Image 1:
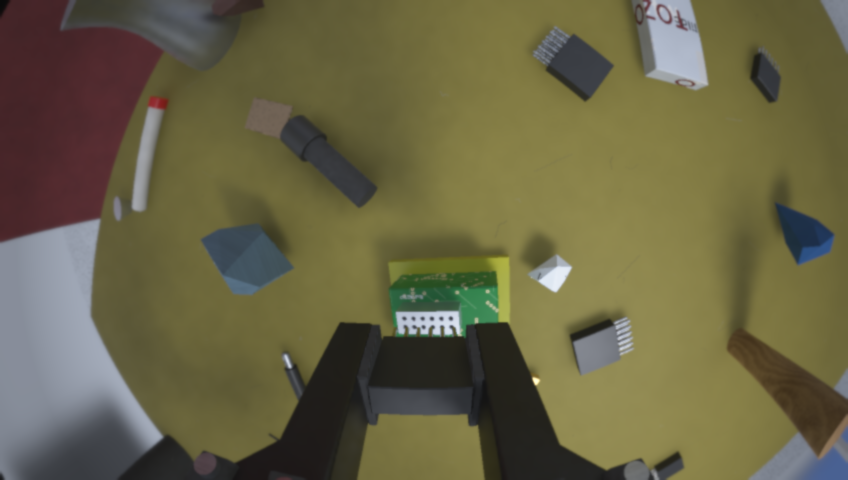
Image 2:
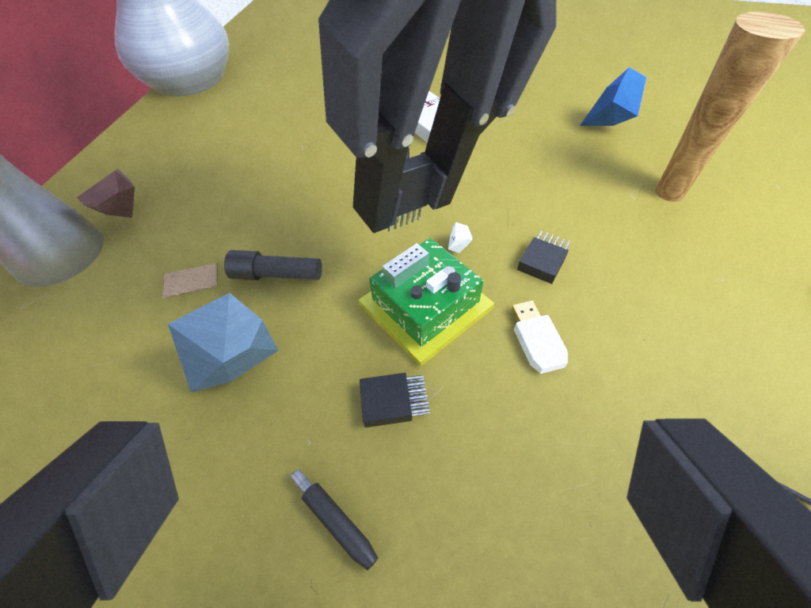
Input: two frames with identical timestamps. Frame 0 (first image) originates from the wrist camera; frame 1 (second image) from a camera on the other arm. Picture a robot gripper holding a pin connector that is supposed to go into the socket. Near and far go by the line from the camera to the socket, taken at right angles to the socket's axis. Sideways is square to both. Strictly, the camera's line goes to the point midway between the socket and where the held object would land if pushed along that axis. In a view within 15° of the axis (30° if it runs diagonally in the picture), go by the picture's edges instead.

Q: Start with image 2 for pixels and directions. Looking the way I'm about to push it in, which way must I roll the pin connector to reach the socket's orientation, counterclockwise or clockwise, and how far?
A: Counterclockwise, 4°.

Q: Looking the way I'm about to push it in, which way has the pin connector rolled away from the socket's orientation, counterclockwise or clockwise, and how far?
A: Clockwise, 4°.

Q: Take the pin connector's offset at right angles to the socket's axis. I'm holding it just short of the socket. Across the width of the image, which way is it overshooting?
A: To the left.

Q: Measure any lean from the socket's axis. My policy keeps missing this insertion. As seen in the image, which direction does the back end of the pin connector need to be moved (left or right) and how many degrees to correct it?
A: Left, 8 degrees

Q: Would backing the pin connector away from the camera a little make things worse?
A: Yes

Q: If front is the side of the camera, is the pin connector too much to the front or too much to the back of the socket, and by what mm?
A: Too much to the back, 6.6 mm.

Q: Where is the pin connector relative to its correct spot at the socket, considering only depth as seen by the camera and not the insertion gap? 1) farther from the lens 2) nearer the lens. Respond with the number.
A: 1

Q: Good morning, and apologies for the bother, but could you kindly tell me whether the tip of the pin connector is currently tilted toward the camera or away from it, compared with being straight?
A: Toward

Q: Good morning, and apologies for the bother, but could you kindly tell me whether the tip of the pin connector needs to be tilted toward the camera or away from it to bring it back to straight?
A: Away

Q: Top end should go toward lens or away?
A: toward
